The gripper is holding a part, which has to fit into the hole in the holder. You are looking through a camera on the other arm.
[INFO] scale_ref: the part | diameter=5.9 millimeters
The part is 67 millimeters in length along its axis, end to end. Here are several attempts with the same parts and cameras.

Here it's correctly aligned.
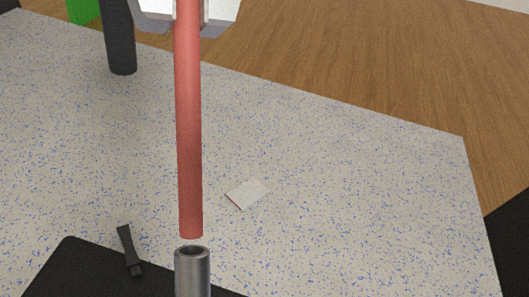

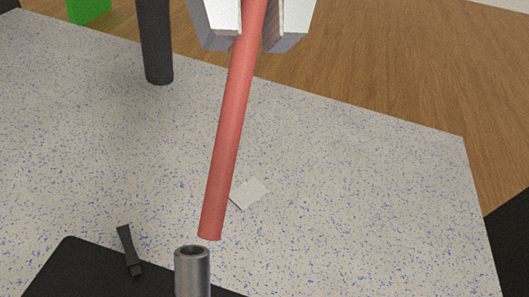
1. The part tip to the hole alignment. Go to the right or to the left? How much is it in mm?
left, 4.2 mm
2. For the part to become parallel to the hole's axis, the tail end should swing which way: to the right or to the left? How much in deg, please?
left, 12 deg
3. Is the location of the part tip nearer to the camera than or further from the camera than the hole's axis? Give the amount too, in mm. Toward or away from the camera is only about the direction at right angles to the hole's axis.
nearer, 0.7 mm
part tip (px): x=208, y=238
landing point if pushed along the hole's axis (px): x=208, y=251
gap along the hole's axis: 3.4 mm
